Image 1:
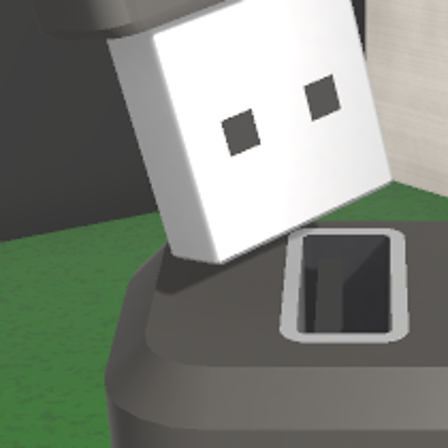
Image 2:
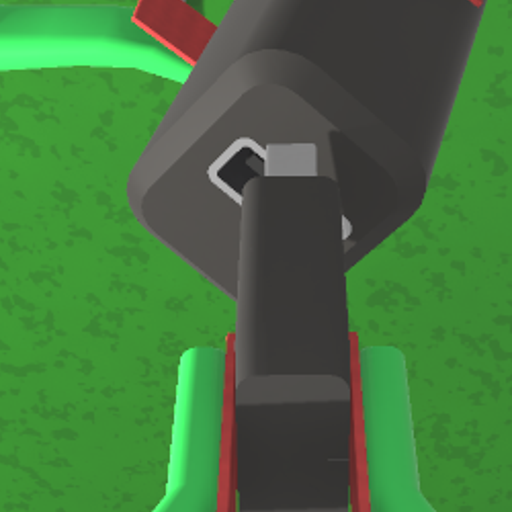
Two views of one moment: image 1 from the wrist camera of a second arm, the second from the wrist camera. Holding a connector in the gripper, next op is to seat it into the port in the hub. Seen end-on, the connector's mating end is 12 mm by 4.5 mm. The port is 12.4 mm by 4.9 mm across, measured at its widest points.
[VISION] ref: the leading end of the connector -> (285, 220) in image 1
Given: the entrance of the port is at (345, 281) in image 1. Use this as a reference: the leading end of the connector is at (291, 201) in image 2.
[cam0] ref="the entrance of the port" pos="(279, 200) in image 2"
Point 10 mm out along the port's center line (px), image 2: (252, 260)
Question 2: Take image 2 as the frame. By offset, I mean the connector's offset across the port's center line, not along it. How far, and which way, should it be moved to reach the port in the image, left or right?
1.0 mm left
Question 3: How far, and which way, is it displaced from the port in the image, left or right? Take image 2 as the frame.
1.0 mm right
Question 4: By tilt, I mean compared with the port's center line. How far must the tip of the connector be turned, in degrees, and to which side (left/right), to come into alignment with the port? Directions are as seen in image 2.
10.8 degrees, right
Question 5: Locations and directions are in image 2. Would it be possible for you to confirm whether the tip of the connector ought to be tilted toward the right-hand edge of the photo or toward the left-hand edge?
It ought to be tilted toward the right-hand edge.
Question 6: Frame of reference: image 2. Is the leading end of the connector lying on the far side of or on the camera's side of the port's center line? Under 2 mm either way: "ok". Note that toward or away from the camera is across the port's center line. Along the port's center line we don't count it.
Camera's side
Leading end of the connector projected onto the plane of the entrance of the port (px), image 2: (300, 181)
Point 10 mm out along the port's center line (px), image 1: (343, 99)
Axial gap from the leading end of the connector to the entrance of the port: 3.5 mm
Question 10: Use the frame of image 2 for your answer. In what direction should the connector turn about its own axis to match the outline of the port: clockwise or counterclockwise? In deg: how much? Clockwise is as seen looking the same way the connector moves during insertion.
Counterclockwise, 49.6 degrees
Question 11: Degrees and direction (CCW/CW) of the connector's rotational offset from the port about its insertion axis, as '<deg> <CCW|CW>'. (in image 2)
49.6 CW
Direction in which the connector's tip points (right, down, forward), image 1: [0.23, 0.85, 0.48]
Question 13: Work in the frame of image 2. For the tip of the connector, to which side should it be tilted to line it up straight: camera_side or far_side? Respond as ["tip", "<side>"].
["tip", "camera_side"]
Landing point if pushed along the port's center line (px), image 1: (287, 281)
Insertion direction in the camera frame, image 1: [0.00, 0.80, 0.59]
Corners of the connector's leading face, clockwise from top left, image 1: (171, 259), (345, 178), (396, 183), (219, 267)
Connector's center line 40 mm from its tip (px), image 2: (293, 463)
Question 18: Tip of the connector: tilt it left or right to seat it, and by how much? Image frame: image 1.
Left by 13.4°
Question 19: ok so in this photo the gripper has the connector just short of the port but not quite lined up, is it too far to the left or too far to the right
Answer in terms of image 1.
too far to the left
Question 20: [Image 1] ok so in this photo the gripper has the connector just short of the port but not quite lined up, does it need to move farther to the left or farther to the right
farther to the right
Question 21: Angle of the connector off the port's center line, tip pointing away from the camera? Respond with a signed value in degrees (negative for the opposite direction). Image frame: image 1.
-7.3
